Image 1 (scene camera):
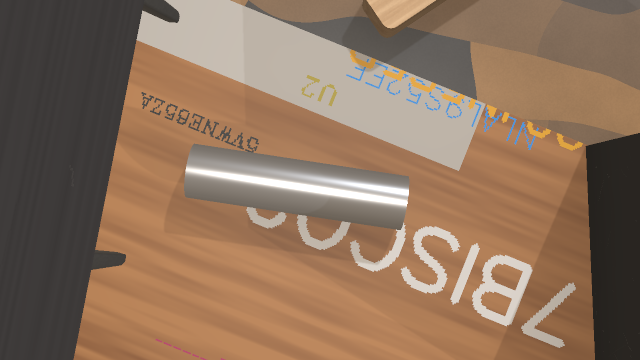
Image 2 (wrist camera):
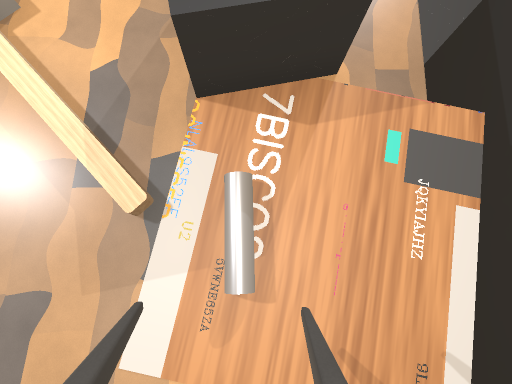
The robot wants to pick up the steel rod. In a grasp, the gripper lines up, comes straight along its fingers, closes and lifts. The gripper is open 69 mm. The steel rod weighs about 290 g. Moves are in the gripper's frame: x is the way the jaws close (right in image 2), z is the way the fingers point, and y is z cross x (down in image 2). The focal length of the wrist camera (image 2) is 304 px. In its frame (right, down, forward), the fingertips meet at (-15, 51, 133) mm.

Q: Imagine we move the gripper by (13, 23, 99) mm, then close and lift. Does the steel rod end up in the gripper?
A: Yes

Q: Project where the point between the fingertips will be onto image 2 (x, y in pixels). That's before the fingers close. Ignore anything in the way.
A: (251, 248)
